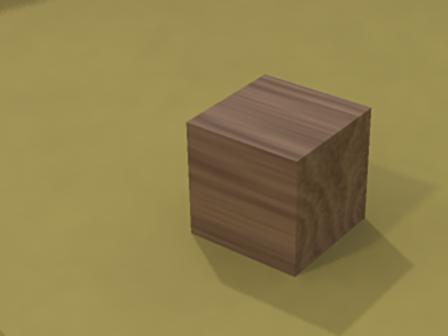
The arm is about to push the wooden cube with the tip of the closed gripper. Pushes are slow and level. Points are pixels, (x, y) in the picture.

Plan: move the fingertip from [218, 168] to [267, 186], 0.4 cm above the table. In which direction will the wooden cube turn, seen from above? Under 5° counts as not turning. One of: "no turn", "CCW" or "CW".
CW
